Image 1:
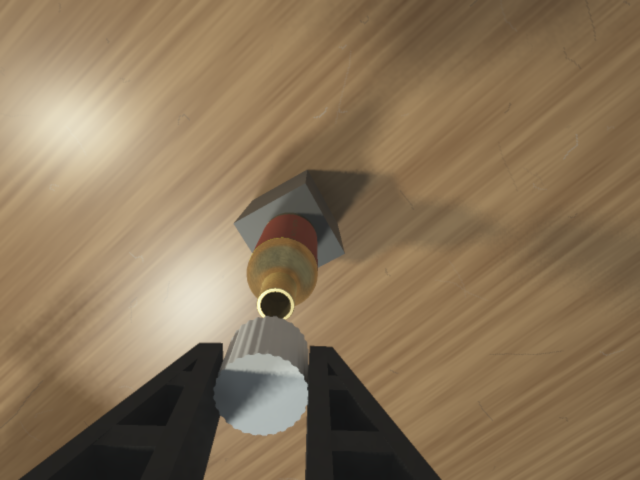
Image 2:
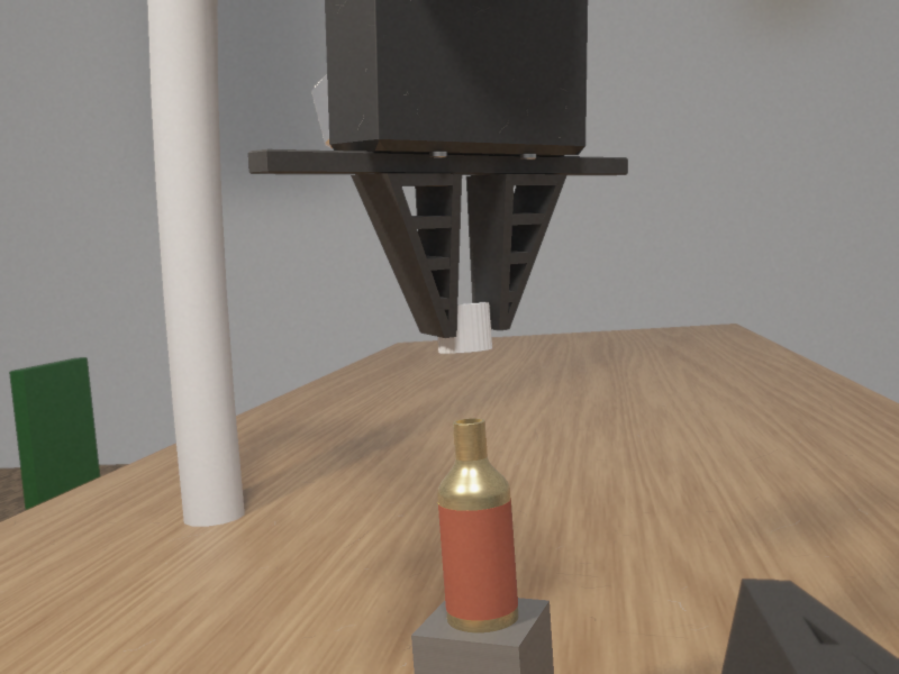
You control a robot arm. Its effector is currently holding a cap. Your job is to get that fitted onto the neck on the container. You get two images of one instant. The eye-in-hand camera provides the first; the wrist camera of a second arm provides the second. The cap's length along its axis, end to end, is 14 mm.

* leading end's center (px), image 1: (268, 352)
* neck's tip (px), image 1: (275, 305)
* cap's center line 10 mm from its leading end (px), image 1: (264, 380)
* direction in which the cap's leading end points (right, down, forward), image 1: [-0.03, -0.25, 0.97]
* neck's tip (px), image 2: (468, 421)
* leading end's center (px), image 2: (465, 350)
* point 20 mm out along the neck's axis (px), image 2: (464, 358)
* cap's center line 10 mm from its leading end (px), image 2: (463, 318)
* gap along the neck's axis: 22.4 mm
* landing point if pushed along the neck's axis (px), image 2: (470, 420)
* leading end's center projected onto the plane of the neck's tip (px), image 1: (278, 305)
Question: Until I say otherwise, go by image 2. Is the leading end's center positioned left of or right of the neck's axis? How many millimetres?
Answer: right, 0.5 mm
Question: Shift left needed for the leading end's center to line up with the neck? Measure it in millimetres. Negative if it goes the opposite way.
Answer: 0.5
